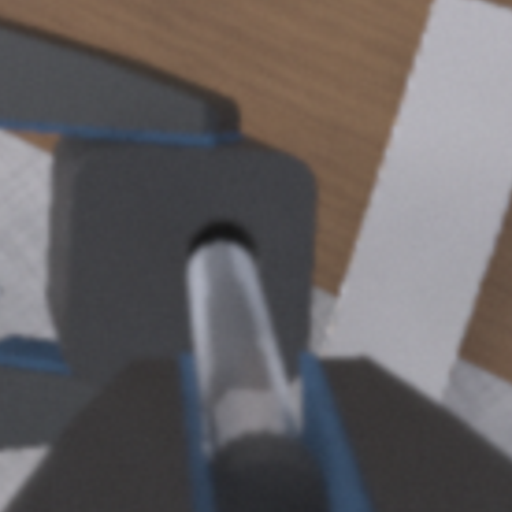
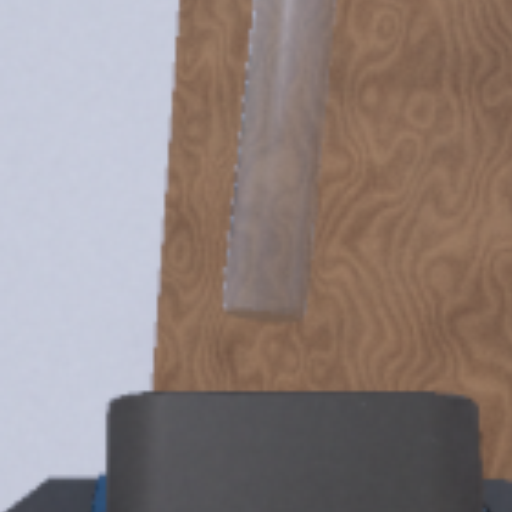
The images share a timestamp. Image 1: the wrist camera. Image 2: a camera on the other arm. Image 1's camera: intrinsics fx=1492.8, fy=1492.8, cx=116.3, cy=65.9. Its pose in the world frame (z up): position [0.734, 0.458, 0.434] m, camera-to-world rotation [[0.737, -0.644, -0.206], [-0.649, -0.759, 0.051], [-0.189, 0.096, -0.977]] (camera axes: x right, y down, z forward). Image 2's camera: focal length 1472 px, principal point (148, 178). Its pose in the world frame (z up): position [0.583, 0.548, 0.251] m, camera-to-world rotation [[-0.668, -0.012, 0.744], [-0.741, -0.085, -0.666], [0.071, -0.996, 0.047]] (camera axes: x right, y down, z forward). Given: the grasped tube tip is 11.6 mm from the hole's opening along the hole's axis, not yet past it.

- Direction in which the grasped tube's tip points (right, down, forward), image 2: [-0.12, 0.97, -0.22]

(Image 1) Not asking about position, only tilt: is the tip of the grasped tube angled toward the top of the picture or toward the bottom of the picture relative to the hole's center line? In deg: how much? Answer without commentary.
6.0° up
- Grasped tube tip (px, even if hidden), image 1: (221, 273)
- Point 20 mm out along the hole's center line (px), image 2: (258, 244)
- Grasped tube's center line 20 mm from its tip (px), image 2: (282, 127)
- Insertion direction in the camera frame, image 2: [-0.01, 0.94, -0.34]

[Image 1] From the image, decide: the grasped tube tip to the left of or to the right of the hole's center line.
Left

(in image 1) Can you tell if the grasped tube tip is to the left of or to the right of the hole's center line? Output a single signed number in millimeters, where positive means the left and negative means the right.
2
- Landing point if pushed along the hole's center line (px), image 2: (265, 430)
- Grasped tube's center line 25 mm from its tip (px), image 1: (233, 336)
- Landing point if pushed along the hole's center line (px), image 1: (205, 258)
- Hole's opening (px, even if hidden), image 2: (261, 435)
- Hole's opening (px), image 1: (223, 257)
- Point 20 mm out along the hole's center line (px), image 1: (253, 284)

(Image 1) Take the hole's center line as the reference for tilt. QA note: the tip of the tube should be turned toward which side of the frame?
Left

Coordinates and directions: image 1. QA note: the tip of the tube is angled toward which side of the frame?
Right
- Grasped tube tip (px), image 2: (263, 316)

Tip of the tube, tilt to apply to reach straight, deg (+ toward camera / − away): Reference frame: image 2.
6.6°

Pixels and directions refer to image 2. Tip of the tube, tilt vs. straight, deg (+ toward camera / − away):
-6.6°

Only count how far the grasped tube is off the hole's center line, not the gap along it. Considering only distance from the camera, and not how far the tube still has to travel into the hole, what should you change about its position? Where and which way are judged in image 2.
Move it farther from the camera

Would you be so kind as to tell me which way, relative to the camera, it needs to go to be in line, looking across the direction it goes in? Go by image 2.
Away from the camera
